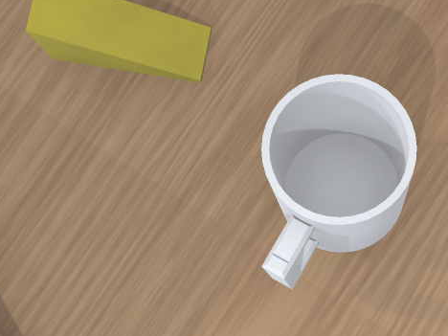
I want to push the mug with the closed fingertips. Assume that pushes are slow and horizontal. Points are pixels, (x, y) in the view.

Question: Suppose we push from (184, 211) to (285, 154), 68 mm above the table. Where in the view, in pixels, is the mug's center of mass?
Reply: (334, 184)

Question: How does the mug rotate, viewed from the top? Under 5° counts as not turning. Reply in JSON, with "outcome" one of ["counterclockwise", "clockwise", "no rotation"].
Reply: {"outcome": "clockwise"}
